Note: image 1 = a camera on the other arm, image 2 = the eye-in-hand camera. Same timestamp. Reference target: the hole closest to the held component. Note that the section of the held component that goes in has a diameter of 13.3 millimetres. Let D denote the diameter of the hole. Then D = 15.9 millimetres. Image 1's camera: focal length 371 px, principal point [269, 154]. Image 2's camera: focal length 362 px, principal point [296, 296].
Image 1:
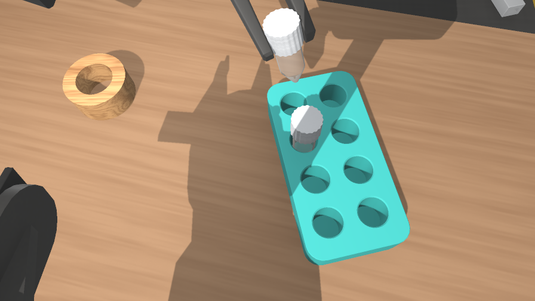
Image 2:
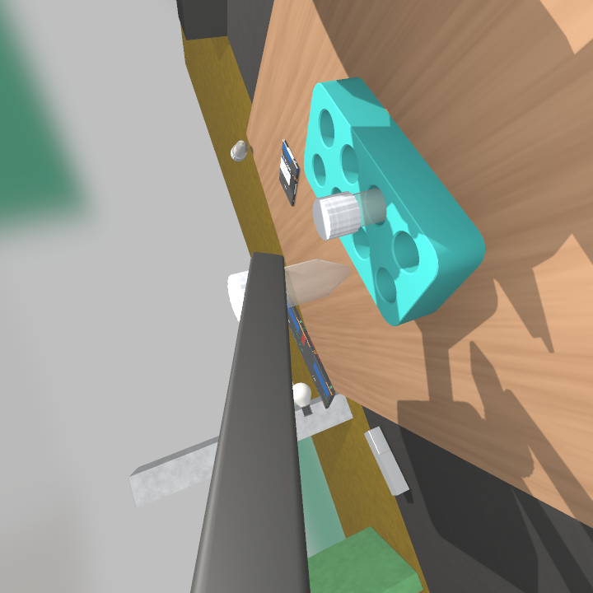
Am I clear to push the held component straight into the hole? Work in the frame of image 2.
No. Swing the held component's tail end 10.7° away from the camera, pivoting on its leading end. Then slide it straight in.
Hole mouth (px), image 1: [293, 103]
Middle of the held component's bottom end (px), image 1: [295, 80]
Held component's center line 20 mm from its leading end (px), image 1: [289, 55]
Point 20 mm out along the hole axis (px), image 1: [295, 84]
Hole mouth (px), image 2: [404, 253]
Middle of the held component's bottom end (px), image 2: [348, 270]
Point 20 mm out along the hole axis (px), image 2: [357, 267]
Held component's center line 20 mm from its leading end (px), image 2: [300, 283]
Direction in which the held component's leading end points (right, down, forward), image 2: [0.87, -0.25, 0.43]
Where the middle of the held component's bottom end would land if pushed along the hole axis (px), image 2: [404, 253]
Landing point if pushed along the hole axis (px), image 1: [294, 103]
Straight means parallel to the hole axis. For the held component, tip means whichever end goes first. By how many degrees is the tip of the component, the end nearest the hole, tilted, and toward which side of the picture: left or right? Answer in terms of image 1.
10.7° to the right
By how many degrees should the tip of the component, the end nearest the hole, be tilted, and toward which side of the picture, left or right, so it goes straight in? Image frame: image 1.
10.7° to the left
